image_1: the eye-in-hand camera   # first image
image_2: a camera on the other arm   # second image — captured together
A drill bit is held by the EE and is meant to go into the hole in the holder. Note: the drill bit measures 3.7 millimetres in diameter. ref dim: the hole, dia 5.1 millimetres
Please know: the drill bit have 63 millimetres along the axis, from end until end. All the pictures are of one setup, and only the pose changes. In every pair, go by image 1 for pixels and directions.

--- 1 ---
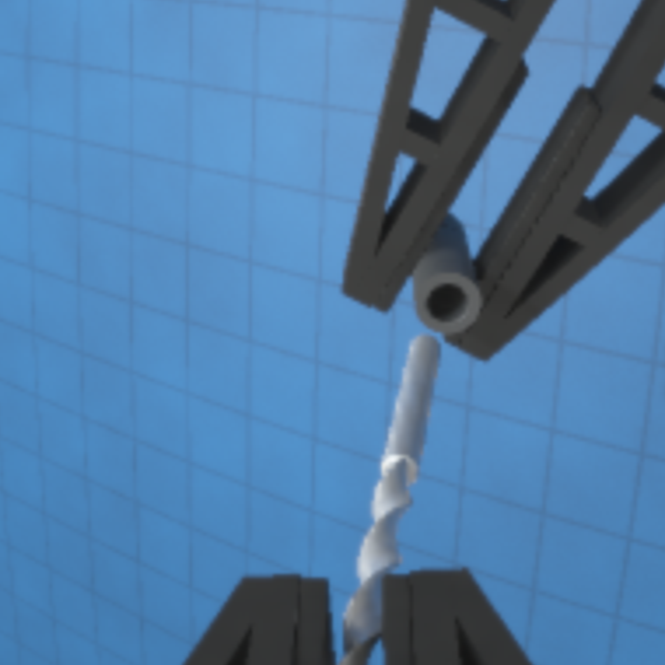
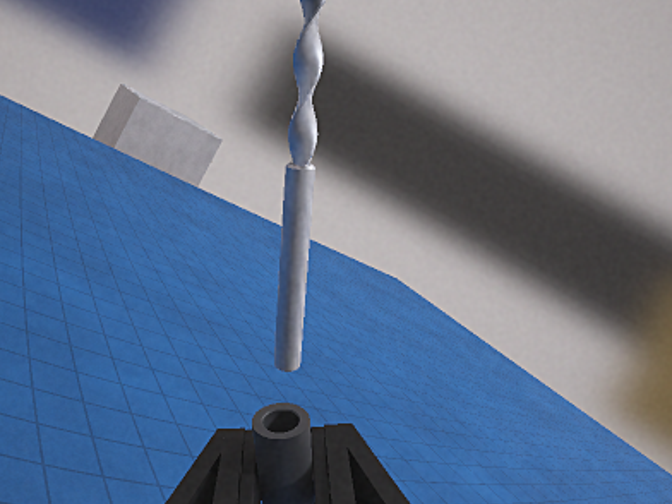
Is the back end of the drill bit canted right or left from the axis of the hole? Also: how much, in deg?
8° left
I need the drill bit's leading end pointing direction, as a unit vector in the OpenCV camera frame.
[0.13, -0.23, 0.96]

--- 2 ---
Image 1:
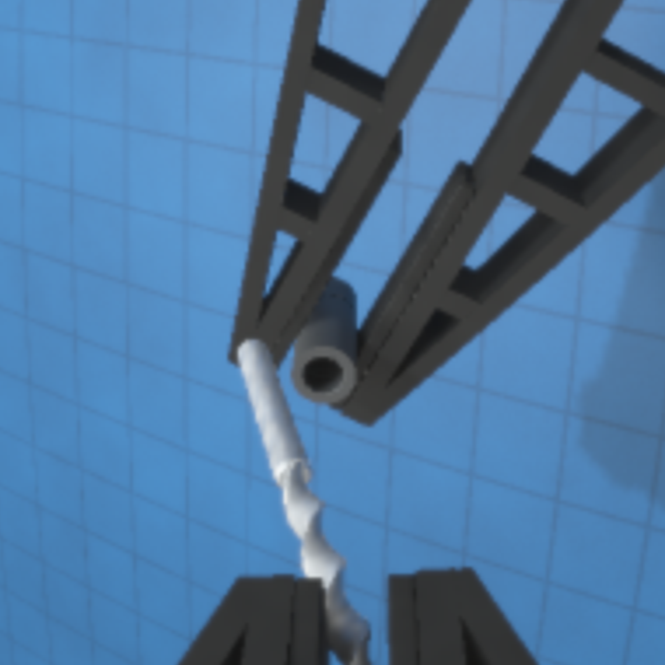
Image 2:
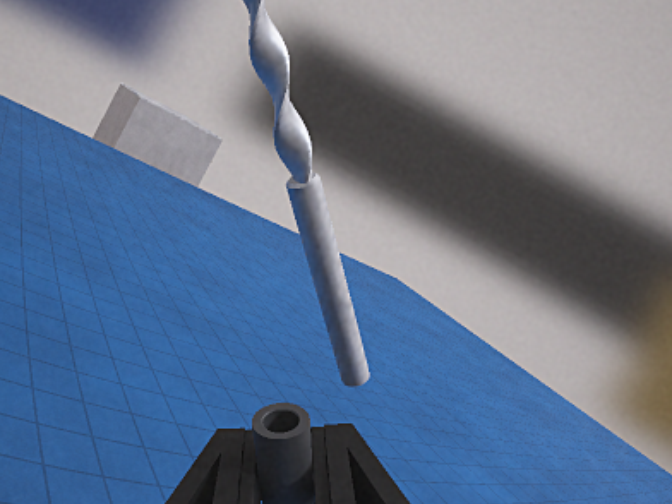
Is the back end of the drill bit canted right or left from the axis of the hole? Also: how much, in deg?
13° right
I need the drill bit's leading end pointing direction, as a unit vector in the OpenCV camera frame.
[-0.23, -0.22, 0.95]

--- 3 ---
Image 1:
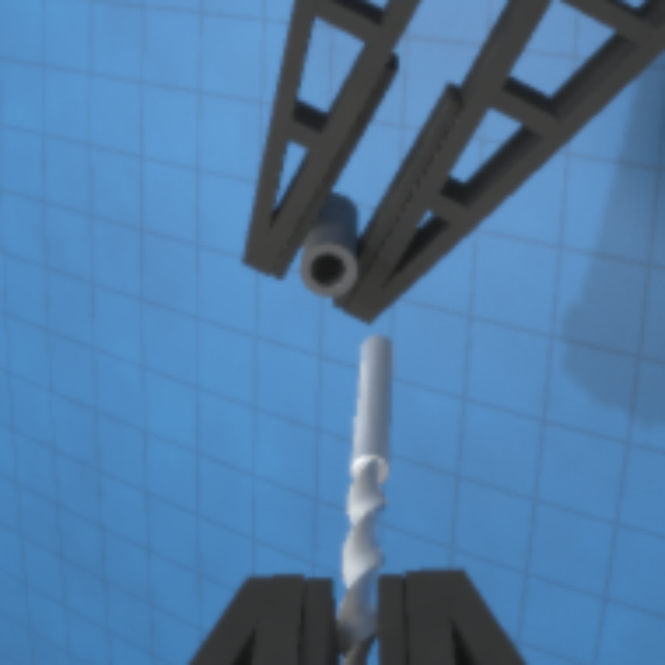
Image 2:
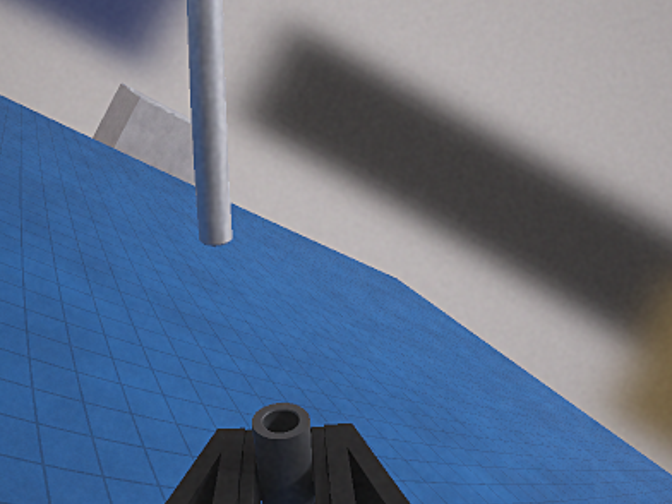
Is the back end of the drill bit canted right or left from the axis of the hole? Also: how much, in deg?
2° left
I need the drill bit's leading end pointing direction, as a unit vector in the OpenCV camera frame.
[0.04, -0.22, 0.97]
